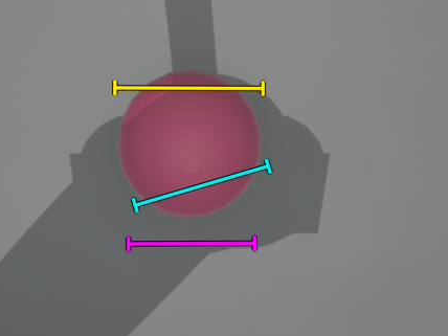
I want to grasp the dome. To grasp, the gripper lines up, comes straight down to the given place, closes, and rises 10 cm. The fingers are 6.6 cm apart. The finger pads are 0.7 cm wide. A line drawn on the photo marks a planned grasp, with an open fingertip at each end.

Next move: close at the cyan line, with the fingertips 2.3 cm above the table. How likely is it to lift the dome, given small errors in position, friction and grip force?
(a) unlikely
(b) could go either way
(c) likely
a
